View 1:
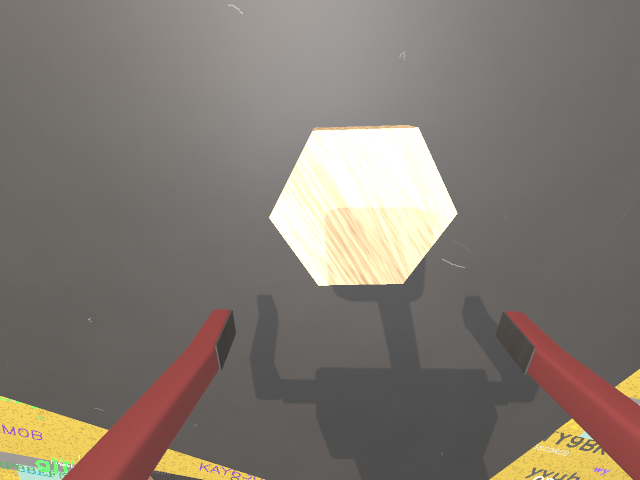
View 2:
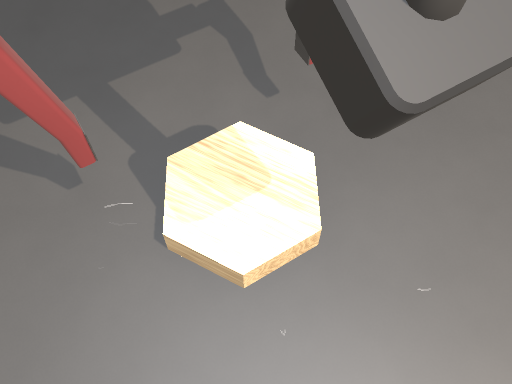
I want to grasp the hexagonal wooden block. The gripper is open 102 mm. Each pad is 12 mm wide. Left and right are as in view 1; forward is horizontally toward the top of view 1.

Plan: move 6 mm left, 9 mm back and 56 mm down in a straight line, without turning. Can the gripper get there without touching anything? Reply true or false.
false
